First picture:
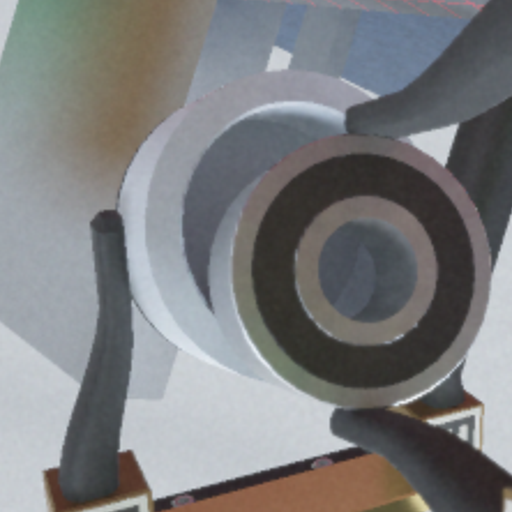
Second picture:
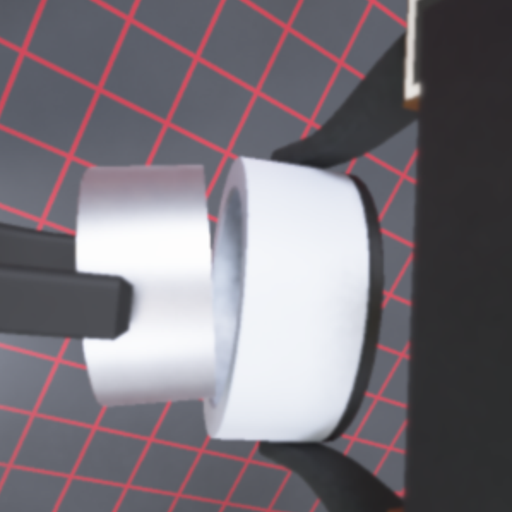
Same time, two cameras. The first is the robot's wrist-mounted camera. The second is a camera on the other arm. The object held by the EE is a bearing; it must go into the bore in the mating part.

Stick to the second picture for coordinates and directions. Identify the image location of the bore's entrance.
(221, 296)
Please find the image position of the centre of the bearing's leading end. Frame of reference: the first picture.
(332, 275)
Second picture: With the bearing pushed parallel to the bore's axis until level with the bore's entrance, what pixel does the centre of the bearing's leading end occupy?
(229, 283)
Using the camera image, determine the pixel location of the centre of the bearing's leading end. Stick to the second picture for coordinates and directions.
(208, 281)
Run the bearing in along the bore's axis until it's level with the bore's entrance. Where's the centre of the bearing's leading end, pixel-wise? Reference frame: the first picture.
(322, 275)
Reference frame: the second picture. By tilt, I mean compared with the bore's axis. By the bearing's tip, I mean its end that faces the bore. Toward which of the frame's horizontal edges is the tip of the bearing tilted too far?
Toward the top edge
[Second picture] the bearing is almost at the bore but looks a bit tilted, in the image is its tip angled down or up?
its tip is angled up.
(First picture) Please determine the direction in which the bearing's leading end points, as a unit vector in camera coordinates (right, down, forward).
[-0.37, 0.07, 0.93]
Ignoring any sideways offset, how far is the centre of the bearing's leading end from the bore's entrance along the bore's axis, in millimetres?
3.9 mm
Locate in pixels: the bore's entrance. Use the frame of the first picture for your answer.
(304, 227)
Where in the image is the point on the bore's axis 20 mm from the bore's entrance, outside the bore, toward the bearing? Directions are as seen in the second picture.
(119, 286)
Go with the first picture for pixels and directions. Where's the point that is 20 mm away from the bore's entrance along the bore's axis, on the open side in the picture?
(356, 224)
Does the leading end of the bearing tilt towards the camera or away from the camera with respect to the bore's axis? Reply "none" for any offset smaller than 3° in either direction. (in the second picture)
Towards
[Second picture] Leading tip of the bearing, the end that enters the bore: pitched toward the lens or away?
Toward the lens
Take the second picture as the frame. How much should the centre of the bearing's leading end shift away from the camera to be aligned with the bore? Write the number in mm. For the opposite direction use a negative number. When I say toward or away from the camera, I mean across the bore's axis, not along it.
8.9
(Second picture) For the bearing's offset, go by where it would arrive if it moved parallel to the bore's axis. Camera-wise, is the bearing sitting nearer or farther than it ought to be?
nearer
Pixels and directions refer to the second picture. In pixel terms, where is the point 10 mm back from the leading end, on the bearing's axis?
(153, 284)
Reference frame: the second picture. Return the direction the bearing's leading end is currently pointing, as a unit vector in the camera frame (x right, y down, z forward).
[0.98, -0.05, 0.17]
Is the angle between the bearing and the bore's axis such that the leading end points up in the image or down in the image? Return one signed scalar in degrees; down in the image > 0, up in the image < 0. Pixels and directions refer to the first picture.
4.1
